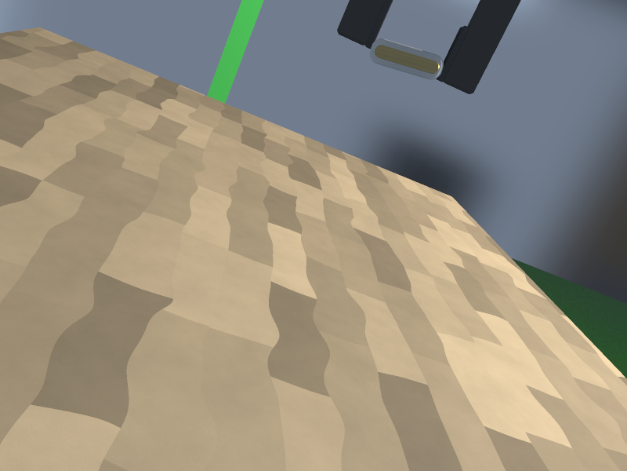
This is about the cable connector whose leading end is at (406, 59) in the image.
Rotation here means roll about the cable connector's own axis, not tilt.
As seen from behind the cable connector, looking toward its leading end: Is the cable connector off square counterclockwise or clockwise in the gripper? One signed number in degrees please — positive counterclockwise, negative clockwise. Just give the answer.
-8
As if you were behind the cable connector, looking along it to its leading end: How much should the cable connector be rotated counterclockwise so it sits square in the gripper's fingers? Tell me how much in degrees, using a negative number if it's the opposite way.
8
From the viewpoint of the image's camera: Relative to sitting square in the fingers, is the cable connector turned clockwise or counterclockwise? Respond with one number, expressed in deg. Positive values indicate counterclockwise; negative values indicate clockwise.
8
